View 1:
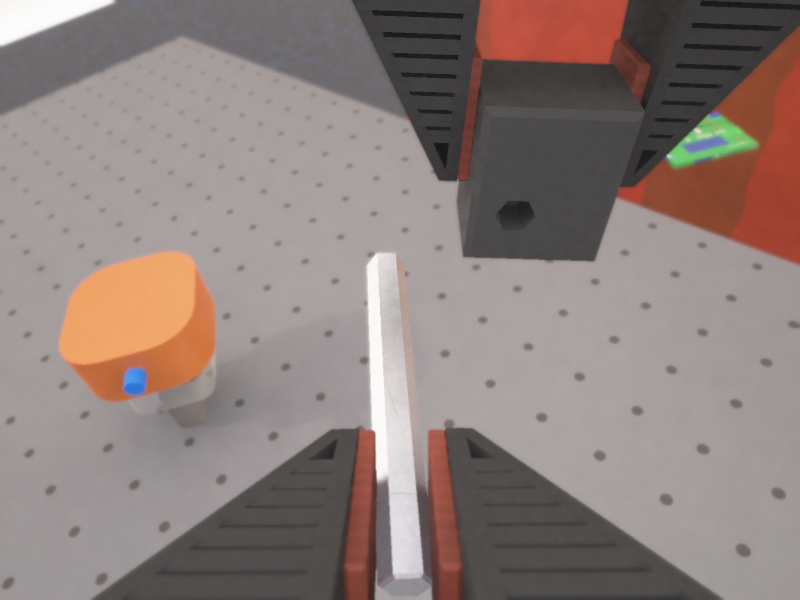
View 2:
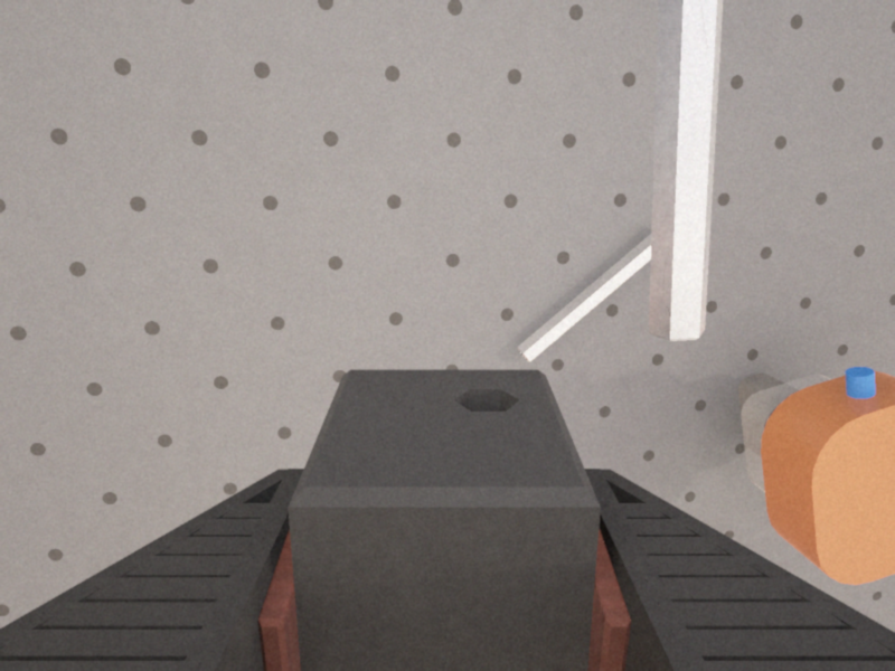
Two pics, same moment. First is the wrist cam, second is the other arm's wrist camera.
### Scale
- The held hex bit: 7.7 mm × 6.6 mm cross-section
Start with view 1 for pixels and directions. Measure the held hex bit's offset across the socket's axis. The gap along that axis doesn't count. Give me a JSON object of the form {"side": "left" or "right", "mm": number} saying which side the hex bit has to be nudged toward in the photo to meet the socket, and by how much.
{"side": "right", "mm": 27.7}
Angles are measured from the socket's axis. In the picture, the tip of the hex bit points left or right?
left
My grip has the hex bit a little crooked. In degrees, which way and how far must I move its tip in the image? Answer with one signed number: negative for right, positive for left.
-4°
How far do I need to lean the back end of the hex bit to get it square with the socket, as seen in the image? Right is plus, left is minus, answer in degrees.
-4°
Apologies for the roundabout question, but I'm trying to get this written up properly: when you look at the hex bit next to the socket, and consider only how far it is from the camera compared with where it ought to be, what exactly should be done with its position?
Move it closer to the camera
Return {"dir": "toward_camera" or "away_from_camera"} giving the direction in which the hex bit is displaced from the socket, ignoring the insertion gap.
{"dir": "away_from_camera"}
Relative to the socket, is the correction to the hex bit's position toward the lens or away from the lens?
Toward the lens
